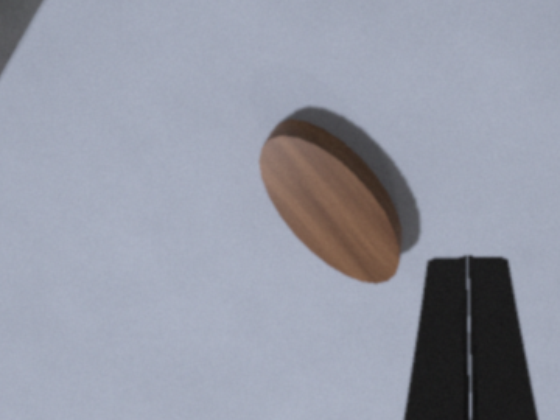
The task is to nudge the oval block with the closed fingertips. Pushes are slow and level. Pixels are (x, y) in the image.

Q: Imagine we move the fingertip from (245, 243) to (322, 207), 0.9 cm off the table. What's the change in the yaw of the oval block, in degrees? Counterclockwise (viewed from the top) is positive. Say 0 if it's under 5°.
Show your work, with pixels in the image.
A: In the image, it goes mostly right.
The center of mass is at (335, 204).
The push's line passes through the center of mass.
Pushing right, through the center of mass, slides it with almost no turn.
Answer: 0
